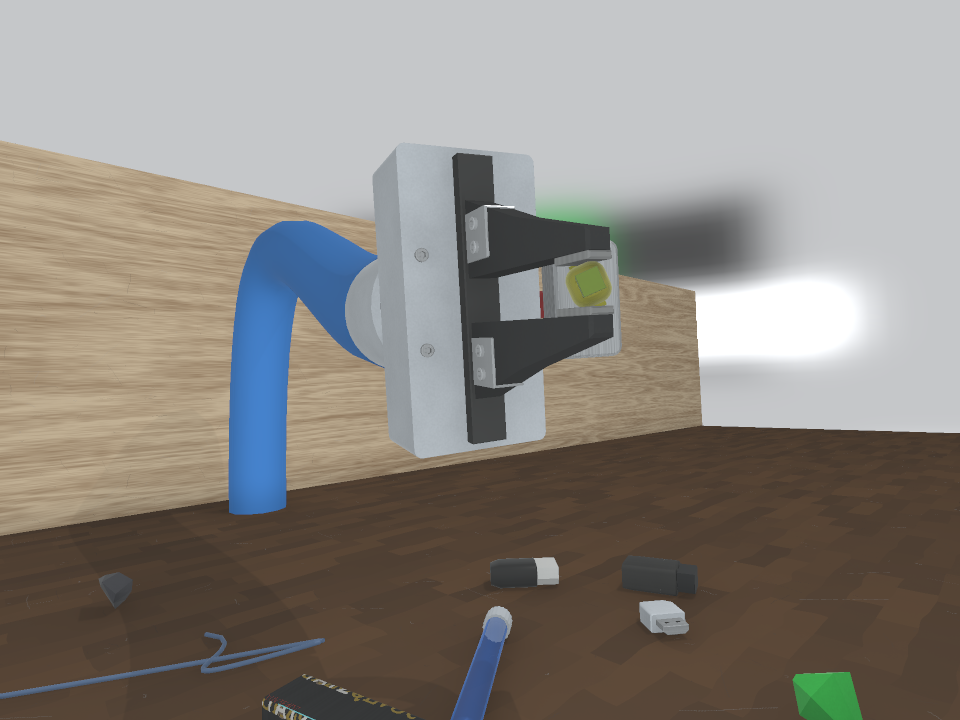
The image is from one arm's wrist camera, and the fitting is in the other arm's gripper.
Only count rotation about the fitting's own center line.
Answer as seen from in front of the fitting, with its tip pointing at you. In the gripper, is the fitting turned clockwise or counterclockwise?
Counterclockwise
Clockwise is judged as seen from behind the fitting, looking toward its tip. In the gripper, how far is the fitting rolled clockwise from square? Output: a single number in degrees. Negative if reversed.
+21
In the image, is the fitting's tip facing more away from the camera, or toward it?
Toward
